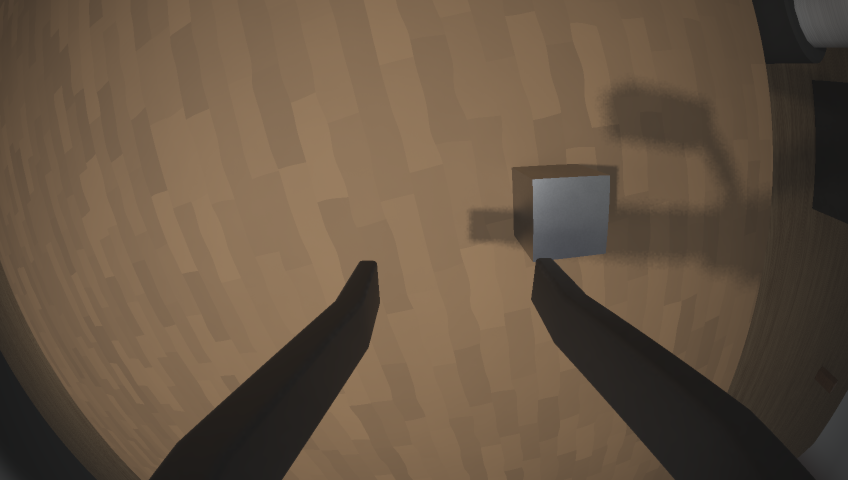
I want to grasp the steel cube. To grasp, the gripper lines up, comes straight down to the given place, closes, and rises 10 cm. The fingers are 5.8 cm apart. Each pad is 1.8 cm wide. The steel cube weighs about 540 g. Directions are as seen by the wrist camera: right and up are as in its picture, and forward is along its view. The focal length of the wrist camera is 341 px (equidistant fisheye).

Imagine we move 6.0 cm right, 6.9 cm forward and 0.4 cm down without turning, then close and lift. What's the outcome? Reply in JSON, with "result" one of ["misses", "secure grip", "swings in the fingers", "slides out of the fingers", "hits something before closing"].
{"result": "misses"}

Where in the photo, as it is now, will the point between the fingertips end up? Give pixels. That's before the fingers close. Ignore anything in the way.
[545, 272]

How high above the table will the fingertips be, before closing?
1.4 cm
